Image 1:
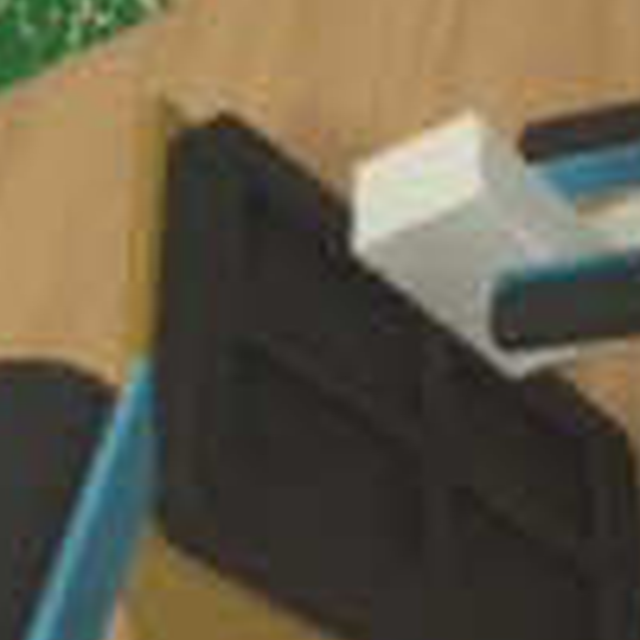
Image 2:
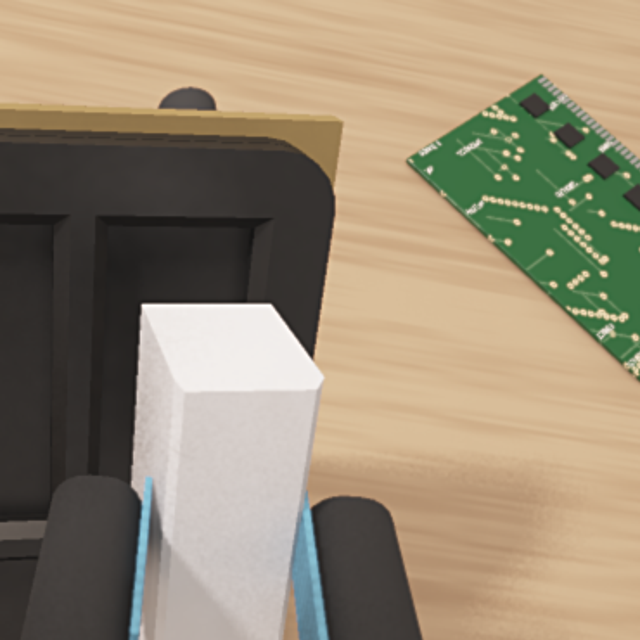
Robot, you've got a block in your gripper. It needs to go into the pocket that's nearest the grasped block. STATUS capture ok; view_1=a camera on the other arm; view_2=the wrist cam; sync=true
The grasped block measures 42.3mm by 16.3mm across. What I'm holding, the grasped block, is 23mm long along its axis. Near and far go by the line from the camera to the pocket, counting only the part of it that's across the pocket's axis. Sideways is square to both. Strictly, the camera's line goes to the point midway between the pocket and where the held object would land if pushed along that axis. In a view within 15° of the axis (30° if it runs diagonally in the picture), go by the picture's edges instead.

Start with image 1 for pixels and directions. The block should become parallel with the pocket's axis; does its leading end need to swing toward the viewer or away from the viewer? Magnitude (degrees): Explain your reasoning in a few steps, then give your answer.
If it were straight, the block would be seen about 62° from end-on
It's seen about 62° from end-on
Its rear end leans 62 - 62 = 0°
Final answer: 0 degrees

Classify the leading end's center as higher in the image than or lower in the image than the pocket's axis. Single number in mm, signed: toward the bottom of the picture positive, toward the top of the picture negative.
1.6

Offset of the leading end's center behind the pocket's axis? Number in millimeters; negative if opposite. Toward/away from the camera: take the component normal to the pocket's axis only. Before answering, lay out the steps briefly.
Image 1: leading end at [432, 277], pocket at [346, 304]
Image 2: leading end at [192, 451], pocket at [173, 388]
Let g be the gap along the axis, d the offset away from image 1's camera, and s the offset downward in image 1
s ≈ 1.6 mm
In image 1 it looks 14.0 mm out along the axis: 0.86 g + 0.5 d = 14.0
In image 2 it looks 8.7 mm out along the axis: 0.46 g + 0.85 d + 0.26 s = 8.7
Solving: g = 15.5 mm, d = 1.4 mm
Final answer: 1.4
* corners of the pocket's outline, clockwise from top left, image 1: [255, 181], [431, 319], [433, 419], [250, 287]
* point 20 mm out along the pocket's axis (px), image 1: [447, 259]
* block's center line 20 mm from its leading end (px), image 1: [537, 232]
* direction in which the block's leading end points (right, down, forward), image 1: [-0.84, 0.33, 0.43]
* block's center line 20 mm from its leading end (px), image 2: [225, 533]
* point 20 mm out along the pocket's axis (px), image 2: [202, 453]
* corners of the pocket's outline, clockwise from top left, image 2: [110, 230], [258, 232], [226, 519], [98, 524]
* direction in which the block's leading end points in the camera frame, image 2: [-0.18, -0.50, 0.84]
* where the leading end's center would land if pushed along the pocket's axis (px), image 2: [170, 400]
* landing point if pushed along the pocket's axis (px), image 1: [354, 311]

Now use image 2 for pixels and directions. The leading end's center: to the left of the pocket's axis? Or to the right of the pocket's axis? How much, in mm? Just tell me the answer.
left, 1.1 mm

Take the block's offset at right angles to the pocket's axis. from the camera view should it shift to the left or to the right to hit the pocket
to the right
